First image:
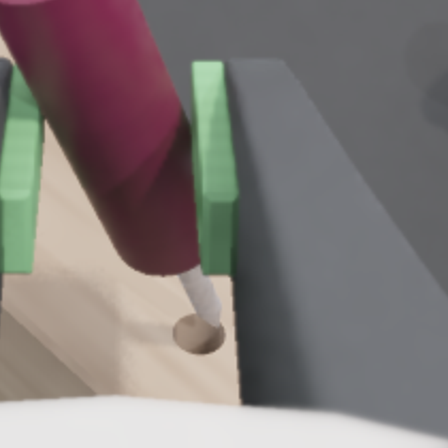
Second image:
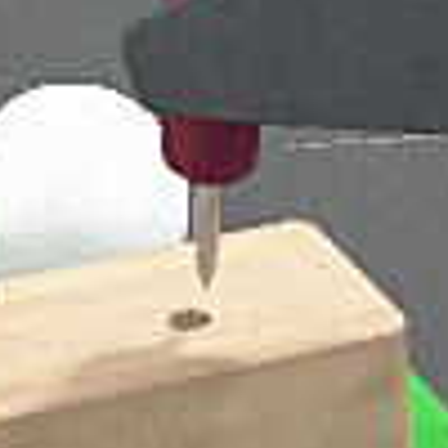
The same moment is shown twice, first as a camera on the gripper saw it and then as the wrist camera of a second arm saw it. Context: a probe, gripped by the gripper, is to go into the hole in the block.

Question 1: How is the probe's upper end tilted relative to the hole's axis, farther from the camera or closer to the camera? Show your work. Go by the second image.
If it were straight, the probe would be seen about 65° from end-on
It's seen about 46° from end-on
Its upper end leans 65 - 46 = 19° closer to the camera, so its bottom points farther from the camera
=> closer
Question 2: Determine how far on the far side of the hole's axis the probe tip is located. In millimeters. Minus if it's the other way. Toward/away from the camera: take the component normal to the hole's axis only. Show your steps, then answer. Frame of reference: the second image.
The second image: bottom at (205, 289), hole at (188, 320)
The first image: bottom at (217, 325), hole at (199, 333)
Let g be the gap along the axis, d the offset away from the second image's camera, and s the offset to the right in the second image
s ≈ 2.1 mm
In the second image it looks 3.0 mm out along the axis: 0.9 g + 0.43 d = 3.0
In the first image it looks 1.6 mm across the axis (right is positive): 0.87 d + 0.49 s = 1.6
Solving: g = 3.0 mm, d = 0.7 mm
=> 0.7
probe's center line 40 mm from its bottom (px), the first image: (99, 80)
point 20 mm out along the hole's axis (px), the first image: (207, 178)
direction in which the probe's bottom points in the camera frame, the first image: [0.28, 0.62, 0.73]
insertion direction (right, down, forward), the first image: [0.01, 0.80, 0.60]
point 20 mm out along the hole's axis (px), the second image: (169, 138)
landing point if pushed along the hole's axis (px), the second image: (208, 315)
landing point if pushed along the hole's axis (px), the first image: (215, 348)
